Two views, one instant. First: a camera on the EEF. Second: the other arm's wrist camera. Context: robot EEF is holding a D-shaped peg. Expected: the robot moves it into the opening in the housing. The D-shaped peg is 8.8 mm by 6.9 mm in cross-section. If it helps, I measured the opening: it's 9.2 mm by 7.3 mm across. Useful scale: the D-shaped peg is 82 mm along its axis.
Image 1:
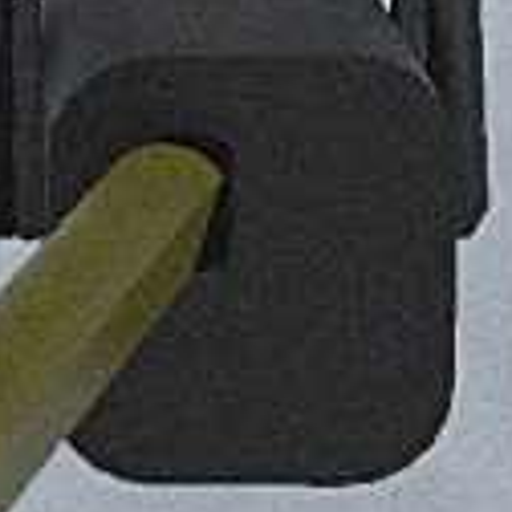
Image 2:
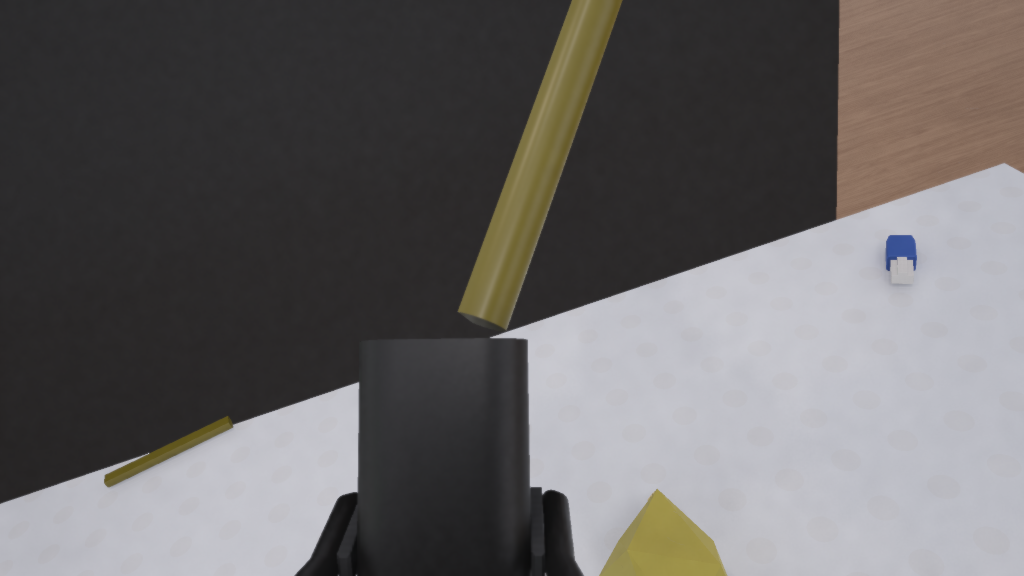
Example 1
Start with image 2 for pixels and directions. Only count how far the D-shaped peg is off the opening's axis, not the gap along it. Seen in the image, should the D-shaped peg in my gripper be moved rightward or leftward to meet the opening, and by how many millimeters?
Leftward, 1 mm
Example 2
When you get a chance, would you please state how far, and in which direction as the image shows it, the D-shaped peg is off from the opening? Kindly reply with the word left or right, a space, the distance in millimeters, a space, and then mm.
right 1 mm
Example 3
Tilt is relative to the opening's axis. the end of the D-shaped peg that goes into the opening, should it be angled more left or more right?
right
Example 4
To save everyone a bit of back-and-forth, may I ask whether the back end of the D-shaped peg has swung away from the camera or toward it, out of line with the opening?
Away
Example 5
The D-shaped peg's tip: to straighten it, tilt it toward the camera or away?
Away, by 4°.
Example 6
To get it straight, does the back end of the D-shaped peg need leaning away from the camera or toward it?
Toward the camera
